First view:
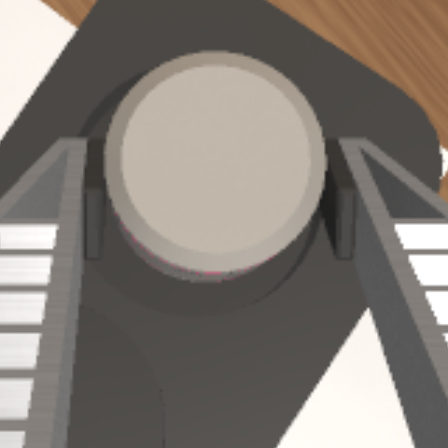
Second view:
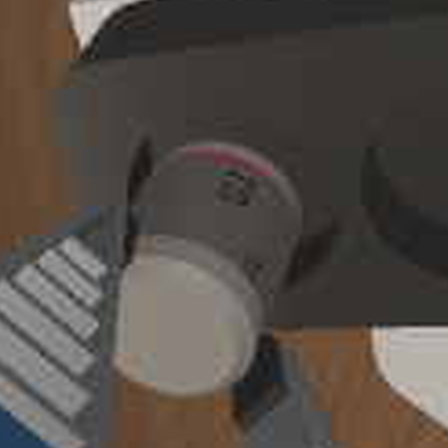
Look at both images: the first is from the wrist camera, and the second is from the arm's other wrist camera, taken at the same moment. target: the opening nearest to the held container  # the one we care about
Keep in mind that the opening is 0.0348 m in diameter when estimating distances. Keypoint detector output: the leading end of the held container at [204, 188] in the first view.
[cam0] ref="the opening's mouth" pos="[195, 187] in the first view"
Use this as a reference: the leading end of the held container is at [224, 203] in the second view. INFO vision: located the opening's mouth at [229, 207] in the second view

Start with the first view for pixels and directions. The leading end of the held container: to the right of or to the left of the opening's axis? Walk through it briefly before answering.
Leading end at [204, 188], opening at [195, 187]
Gap along the axis ≈ 0.2 mm
Pushed straight in, it lands at [204, 188]
Its miss has a component of 8.4 px right
Scale that way ≈ 7.42 px/mm
Offset = 8.4 / 7.42 = 1.1 mm
Final answer: Right
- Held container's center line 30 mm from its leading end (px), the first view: [214, 162]
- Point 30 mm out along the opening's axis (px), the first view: [204, 161]
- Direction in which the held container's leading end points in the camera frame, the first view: [0.00, 0.11, 0.99]
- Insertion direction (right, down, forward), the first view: [0.00, 0.11, 0.99]
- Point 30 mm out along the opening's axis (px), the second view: [175, 327]
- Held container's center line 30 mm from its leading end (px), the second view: [170, 323]
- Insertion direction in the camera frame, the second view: [0.35, -0.62, 0.70]
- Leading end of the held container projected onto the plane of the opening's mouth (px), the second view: [225, 202]
